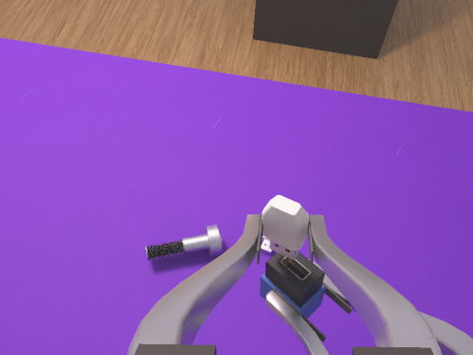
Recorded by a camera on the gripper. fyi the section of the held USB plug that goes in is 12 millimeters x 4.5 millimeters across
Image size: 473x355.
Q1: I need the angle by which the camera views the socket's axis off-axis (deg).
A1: 31

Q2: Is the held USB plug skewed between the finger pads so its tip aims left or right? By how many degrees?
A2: 1° left

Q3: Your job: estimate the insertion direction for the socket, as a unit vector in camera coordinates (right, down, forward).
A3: [-0.05, 0.61, 0.79]

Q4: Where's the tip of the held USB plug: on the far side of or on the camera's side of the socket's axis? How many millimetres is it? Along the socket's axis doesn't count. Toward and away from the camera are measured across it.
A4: 4 mm to the far side

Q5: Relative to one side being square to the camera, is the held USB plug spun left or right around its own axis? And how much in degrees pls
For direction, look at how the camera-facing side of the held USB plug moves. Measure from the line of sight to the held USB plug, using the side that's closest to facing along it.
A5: 27° left

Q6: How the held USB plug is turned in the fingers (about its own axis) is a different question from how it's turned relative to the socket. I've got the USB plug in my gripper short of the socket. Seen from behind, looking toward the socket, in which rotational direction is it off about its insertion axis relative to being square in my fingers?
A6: Clockwise

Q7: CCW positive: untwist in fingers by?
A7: +28°

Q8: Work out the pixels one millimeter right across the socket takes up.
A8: 2.3

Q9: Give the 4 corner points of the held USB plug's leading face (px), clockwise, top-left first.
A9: (274, 241), (299, 252), (294, 260), (269, 249)

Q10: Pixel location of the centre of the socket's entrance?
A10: (295, 267)

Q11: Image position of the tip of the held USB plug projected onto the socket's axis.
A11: (296, 259)

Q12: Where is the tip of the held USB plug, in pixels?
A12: (284, 250)

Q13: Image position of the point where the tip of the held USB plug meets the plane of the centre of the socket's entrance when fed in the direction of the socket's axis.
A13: (283, 258)

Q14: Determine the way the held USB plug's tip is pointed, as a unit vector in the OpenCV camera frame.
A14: [-0.01, 0.59, 0.81]

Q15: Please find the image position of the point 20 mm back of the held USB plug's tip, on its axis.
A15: (285, 224)

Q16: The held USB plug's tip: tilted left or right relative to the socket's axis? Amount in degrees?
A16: 2° right

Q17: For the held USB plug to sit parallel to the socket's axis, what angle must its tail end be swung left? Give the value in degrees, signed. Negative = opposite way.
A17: -2

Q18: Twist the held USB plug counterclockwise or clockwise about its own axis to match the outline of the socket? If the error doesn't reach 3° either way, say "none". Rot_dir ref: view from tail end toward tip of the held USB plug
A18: Clockwise

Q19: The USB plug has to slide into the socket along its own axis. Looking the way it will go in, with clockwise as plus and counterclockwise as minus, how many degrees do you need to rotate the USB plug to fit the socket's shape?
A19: +15°

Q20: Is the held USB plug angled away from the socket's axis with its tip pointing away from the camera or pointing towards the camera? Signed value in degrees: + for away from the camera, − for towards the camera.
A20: +2

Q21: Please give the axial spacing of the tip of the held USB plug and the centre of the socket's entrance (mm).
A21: 6
